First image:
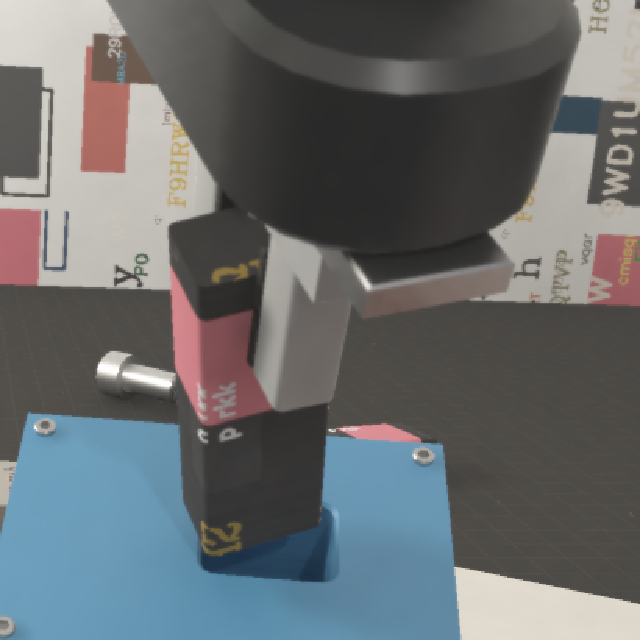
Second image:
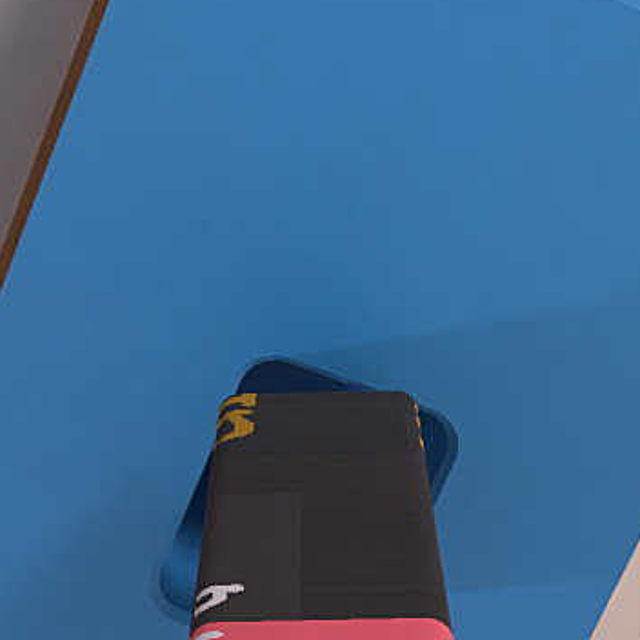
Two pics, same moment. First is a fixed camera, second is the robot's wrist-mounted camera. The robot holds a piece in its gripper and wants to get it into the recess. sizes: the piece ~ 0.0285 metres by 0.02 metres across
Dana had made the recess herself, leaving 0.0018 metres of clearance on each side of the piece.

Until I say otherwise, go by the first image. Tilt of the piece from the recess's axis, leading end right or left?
right

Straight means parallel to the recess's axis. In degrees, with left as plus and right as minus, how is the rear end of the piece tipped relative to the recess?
+3.5°

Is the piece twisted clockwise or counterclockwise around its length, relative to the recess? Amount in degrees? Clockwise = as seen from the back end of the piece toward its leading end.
counterclockwise, 22.8°

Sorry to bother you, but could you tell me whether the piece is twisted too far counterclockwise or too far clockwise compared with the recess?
Counterclockwise

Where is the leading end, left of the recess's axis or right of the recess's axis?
left

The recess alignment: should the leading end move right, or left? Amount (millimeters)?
right, 5.0 mm

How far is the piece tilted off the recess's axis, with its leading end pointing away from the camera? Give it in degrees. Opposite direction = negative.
2.1

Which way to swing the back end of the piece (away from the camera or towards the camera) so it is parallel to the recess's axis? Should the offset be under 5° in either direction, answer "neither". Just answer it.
neither

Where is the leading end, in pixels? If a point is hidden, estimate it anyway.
(250,510)

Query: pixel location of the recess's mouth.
(268,536)

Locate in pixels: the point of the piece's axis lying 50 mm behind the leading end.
(251,361)

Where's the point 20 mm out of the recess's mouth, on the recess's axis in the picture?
(275,482)

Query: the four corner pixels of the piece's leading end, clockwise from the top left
(180,495), (291,464), (323,525), (207,559)

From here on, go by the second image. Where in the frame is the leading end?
(320,523)

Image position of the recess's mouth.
(301,517)

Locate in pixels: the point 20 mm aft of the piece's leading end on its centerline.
(321,622)

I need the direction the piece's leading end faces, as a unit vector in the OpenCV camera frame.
[0.00, -0.21, 0.98]

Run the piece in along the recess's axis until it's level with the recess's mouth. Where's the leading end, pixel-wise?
(319,478)

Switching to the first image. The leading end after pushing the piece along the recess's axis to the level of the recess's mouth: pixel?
(248,534)
